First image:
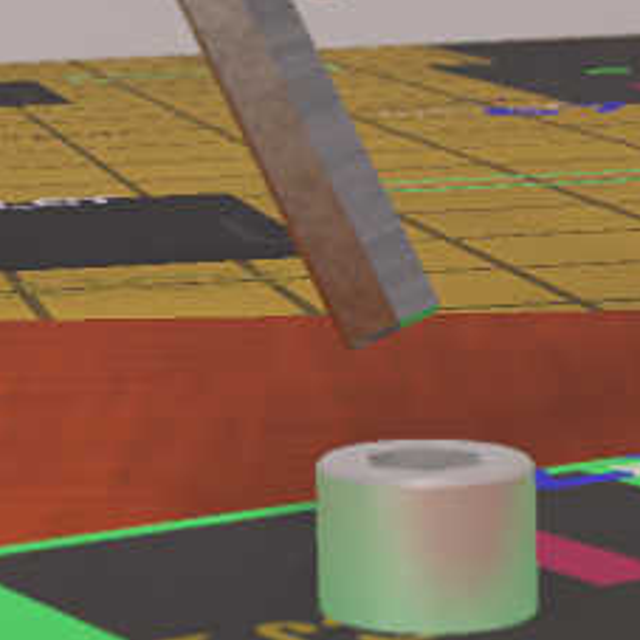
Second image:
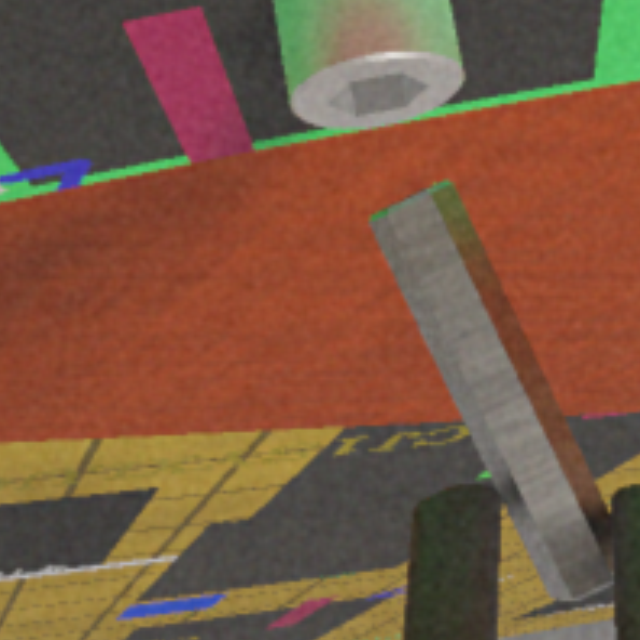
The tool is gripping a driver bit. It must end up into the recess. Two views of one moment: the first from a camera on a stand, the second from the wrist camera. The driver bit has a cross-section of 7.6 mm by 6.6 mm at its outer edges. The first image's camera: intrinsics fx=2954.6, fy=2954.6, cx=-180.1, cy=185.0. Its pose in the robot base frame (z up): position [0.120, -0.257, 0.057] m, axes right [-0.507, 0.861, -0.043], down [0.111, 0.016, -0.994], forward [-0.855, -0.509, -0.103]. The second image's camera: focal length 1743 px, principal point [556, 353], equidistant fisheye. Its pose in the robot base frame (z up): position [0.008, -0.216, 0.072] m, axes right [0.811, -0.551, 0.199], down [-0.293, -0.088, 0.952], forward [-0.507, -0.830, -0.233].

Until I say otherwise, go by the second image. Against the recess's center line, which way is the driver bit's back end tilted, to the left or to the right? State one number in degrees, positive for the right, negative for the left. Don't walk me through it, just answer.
15
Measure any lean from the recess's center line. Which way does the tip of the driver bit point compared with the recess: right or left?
Left
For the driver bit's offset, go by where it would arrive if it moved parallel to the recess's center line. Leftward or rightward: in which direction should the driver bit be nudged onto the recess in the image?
Leftward
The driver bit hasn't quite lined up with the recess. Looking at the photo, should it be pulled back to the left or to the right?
It should be pulled back to the left.
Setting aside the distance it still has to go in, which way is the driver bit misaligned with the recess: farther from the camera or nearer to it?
Farther
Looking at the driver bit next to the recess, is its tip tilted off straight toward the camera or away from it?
Its tip is tilted off toward the camera.
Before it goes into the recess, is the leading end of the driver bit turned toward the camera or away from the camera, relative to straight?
toward
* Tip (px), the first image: [394, 331]
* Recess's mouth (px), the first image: [424, 459]
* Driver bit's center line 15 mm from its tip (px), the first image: [297, 131]
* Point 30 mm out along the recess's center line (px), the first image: [414, 13]
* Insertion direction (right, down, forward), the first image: [0.04, 0.99, 0.10]
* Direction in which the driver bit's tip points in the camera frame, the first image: [0.42, 0.90, -0.12]
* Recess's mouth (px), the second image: [378, 94]
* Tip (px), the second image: [408, 197]
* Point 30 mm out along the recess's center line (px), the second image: [444, 453]
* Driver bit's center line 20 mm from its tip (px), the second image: [513, 418]
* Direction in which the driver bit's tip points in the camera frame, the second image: [-0.42, -0.89, -0.15]
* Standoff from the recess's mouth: 8.5 mm
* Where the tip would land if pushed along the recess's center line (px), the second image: [390, 101]
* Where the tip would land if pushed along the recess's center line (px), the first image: [397, 456]
